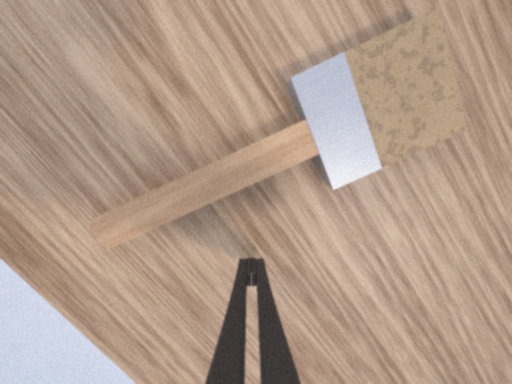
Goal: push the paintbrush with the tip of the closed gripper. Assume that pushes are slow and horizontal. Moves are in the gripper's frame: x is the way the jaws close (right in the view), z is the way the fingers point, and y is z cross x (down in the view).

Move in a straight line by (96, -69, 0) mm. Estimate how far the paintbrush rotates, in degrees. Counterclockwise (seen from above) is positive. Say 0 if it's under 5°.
0
